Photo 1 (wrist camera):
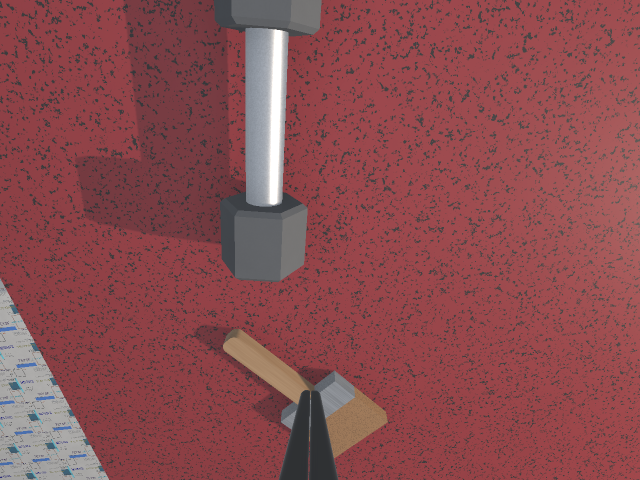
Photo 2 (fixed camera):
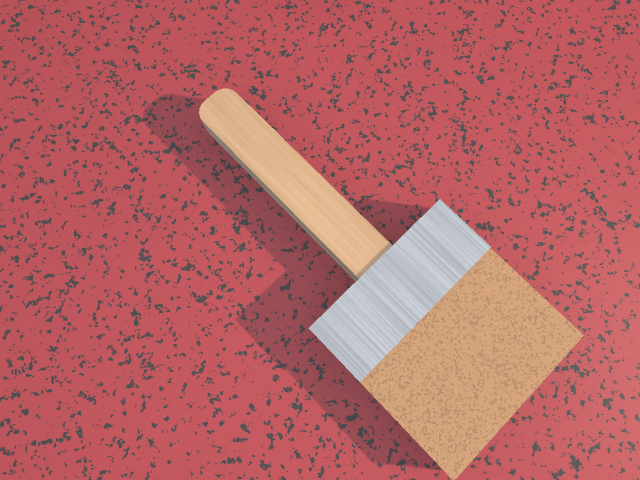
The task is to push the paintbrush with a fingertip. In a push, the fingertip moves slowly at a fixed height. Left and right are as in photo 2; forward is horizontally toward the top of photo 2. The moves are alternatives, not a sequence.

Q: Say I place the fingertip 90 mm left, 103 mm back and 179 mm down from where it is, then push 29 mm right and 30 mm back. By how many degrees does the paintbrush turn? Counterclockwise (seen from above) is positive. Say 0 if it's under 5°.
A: 0

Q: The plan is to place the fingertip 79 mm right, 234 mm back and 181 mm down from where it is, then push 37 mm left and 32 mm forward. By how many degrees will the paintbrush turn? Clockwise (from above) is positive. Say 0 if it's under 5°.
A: -7

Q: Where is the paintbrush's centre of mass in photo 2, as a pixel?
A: [392, 282]

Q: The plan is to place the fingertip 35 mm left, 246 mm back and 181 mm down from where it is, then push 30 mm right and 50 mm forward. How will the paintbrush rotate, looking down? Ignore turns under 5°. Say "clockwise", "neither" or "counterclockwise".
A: neither

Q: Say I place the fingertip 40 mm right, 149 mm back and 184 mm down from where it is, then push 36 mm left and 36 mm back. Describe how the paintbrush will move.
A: It slides along with almost no turn.

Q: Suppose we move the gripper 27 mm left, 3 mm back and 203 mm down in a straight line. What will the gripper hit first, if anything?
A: The dumbbell

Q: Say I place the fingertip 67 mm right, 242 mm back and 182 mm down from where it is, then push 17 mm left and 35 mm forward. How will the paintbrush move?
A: It slides, and turns counterclockwise by about 10° (seen from above).

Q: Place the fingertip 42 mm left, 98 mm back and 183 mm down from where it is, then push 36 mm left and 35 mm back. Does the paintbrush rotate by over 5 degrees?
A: Yes

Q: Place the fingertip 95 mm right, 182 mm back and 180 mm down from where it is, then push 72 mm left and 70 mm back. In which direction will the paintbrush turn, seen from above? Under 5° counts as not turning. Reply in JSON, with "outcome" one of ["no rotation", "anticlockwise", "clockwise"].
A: {"outcome": "clockwise"}

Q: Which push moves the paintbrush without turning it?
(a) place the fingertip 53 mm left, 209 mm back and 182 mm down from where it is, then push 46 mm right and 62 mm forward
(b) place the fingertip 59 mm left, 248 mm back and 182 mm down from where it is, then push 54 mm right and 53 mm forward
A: (b)
